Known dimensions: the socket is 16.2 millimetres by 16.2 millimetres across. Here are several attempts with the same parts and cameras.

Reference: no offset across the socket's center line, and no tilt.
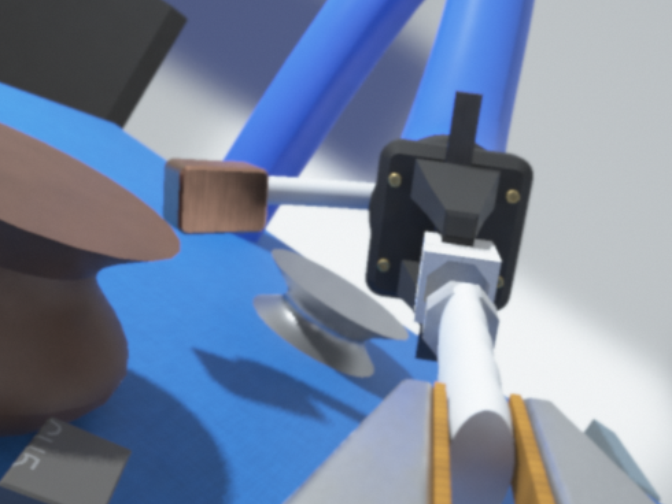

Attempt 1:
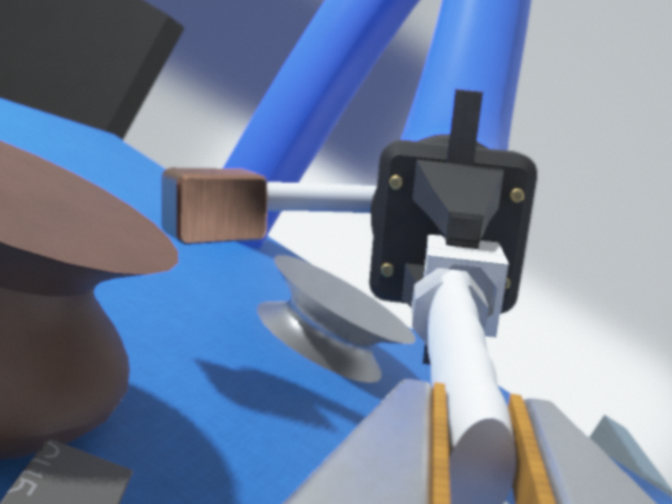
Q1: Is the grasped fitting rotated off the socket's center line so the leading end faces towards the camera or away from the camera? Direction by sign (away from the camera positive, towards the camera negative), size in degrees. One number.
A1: -4
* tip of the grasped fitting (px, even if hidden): (446, 300)

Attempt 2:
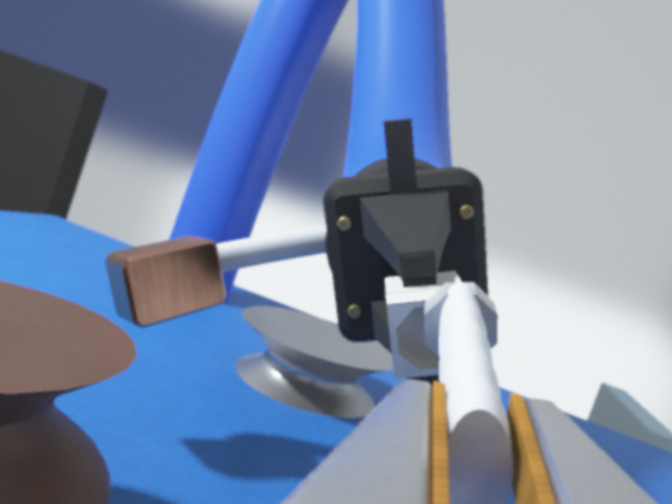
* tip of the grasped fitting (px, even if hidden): (459, 314)

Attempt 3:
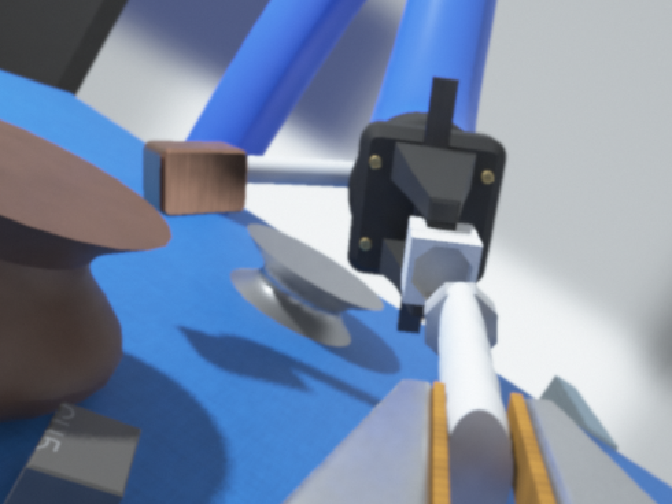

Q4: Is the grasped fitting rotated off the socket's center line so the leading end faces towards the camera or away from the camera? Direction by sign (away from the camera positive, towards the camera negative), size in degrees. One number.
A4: 4
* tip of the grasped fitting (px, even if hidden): (459, 314)

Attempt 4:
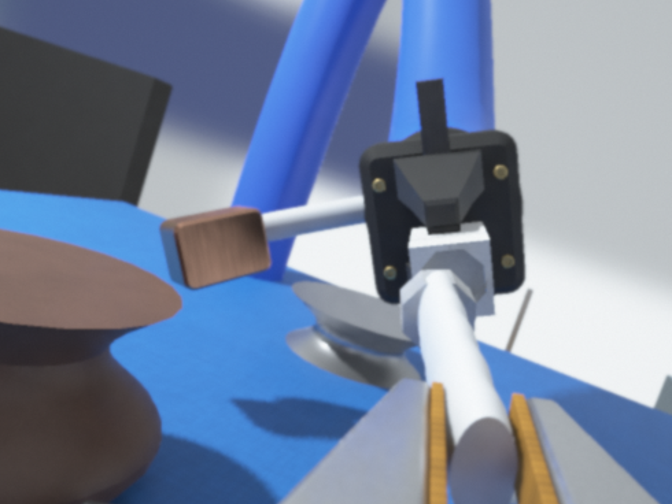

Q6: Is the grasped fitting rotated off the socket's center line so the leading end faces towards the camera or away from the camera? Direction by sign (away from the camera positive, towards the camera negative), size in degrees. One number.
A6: -4
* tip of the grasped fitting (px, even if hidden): (434, 300)

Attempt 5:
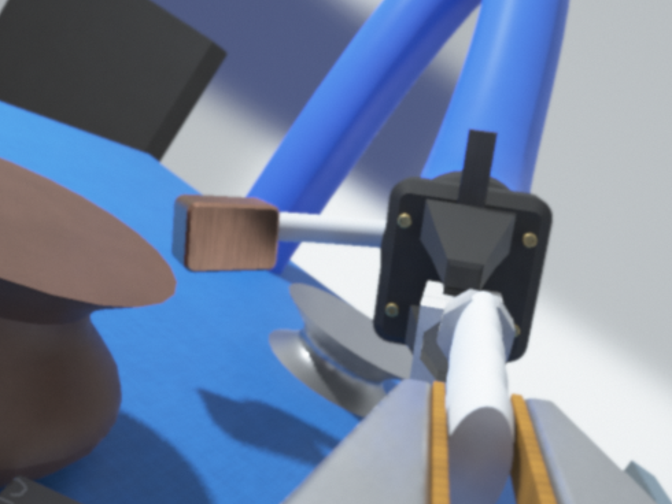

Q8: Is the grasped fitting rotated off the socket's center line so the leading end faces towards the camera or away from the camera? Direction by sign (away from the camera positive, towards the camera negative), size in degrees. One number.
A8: 0
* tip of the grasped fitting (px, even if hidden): (475, 323)

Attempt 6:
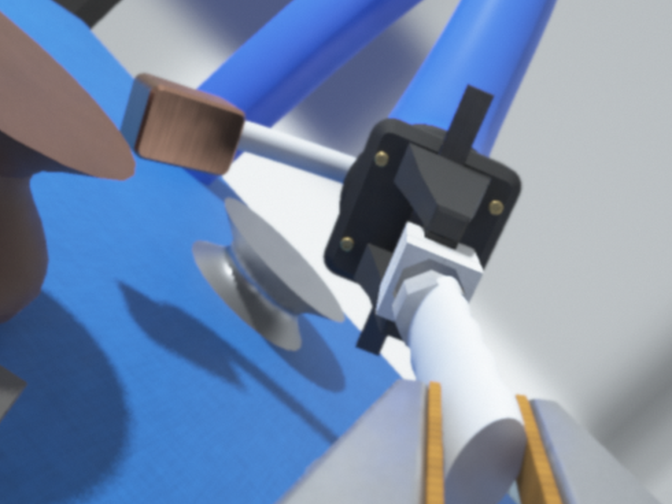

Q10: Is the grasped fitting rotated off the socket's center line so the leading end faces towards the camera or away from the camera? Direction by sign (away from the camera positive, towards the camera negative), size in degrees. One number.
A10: -3
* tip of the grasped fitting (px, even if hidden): (428, 304)
